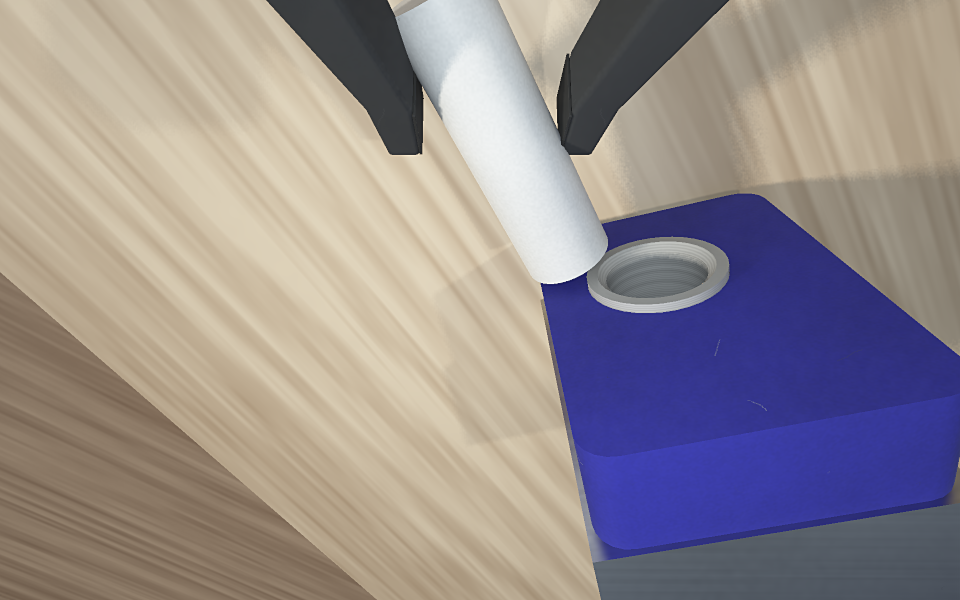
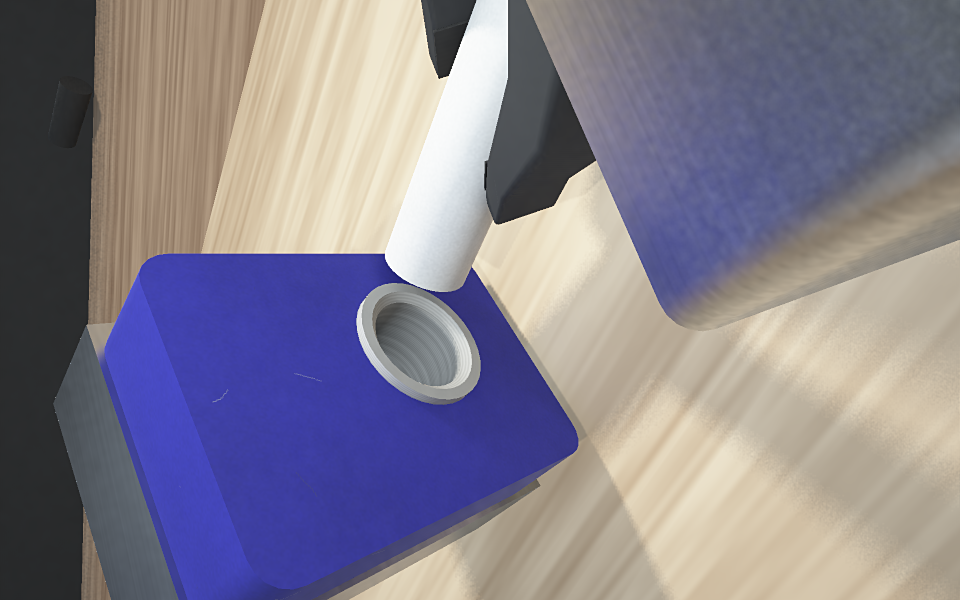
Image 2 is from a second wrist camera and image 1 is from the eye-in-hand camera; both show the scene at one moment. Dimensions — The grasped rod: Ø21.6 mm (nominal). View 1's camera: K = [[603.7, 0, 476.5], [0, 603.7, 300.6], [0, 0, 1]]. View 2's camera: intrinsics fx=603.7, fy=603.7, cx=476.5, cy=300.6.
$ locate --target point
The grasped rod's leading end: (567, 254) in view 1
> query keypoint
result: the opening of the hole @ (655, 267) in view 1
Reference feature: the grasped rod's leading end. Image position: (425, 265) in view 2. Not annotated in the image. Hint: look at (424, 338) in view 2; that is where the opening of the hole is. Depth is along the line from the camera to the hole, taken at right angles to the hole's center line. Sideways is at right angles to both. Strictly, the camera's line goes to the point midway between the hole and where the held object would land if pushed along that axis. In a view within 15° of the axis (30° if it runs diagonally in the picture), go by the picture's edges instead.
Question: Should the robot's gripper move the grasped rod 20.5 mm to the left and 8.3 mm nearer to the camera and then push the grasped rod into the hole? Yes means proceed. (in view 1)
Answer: No. That move goes the wrong way. Tilt the grasped rod's tail end 13° to the right and 9° further from the camera, pivoting on its tip. Move the grasped rod 20.5 mm to the right and 8.3 mm nearer to the camera. Then slide it straight in.
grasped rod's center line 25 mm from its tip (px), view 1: (526, 175)
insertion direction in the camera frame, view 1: [0.24, 0.85, 0.48]
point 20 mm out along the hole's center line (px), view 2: (474, 285)
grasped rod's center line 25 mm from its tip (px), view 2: (460, 180)
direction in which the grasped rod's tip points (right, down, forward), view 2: [-0.37, 0.77, 0.52]
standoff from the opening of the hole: 3.1 mm
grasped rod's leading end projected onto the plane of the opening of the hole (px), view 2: (419, 272)
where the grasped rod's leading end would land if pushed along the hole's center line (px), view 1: (569, 265)
